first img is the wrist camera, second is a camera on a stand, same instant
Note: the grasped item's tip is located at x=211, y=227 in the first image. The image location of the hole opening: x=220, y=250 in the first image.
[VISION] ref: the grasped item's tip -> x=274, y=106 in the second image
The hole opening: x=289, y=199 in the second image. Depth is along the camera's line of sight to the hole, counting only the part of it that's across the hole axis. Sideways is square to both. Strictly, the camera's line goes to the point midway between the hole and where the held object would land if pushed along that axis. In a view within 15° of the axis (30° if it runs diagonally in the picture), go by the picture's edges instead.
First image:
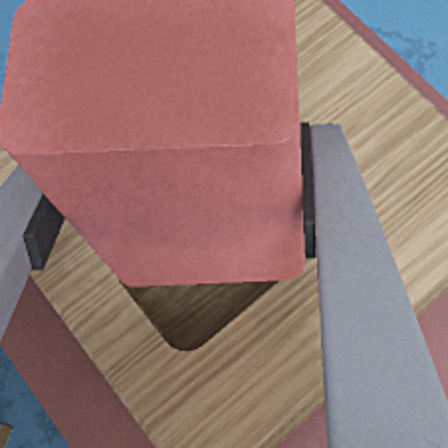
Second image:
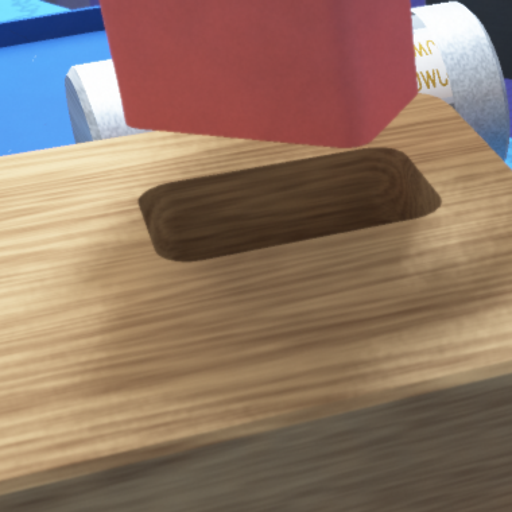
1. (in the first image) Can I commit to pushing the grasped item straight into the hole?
No. Twist the grasped item 39° counterclockwise, as seen from its back end. Then guide it straight in.
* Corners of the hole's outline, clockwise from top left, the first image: x=106, y=264, x=253, y=150, x=332, y=236, x=182, y=363
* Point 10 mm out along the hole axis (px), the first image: x=215, y=239
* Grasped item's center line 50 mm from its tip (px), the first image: x=182, y=148
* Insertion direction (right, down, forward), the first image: [0.02, 0.41, 0.91]
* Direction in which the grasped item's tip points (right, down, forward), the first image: [0.01, 0.42, 0.91]
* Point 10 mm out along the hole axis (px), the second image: x=282, y=152
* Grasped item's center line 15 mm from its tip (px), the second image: x=262, y=28
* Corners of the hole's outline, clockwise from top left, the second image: x=133, y=188, x=396, y=142, x=452, y=211, x=161, y=268
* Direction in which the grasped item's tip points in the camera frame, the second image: [0.03, 0.84, 0.54]
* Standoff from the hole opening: 19 mm
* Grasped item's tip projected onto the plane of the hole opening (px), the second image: x=287, y=200
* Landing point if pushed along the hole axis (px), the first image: x=220, y=248

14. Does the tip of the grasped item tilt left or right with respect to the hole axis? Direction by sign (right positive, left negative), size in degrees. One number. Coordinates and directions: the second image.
1

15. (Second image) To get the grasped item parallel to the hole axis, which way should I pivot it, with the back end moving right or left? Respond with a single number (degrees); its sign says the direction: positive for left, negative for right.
-1
